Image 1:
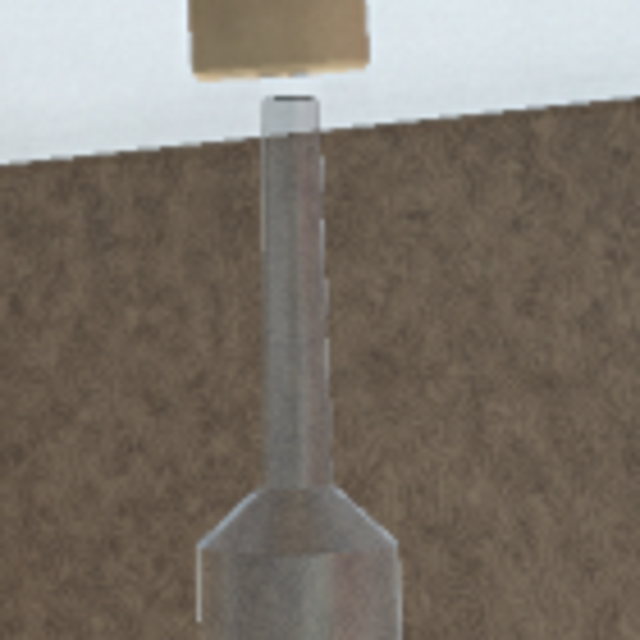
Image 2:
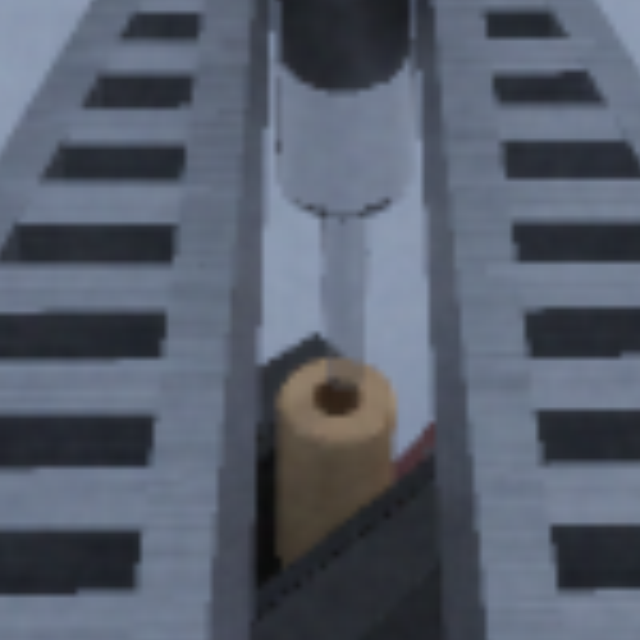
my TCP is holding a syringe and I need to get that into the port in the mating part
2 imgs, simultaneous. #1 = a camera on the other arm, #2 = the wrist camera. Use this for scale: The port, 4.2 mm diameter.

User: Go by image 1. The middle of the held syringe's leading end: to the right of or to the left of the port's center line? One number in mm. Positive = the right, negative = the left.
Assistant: +0.4
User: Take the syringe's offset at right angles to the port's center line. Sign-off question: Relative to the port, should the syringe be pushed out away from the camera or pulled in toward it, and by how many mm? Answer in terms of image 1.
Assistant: In toward the camera, 1.2 mm
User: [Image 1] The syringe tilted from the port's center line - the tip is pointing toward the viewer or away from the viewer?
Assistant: away
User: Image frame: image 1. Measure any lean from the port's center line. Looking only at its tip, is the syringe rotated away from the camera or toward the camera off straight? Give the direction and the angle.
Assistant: Away from the camera, 4°
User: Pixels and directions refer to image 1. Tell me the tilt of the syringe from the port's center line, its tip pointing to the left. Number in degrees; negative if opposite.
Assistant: -3
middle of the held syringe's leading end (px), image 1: (290, 98)
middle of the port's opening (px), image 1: (282, 75)
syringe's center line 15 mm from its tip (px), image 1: (295, 381)
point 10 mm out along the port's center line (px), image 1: (295, 263)
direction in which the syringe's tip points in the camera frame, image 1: [-0.01, -0.98, 0.18]
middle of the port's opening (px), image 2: (337, 396)
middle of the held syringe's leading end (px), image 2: (345, 376)
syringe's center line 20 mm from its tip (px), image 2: (344, 201)
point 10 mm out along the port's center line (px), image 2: (338, 304)
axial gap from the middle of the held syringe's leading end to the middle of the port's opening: 1.3 mm
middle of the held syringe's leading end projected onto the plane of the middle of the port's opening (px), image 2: (345, 387)
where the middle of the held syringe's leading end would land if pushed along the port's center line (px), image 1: (288, 75)
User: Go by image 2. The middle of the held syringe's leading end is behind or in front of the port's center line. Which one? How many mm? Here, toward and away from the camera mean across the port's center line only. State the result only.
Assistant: behind, 1.0 mm
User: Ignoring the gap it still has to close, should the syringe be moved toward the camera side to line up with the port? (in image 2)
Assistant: Yes
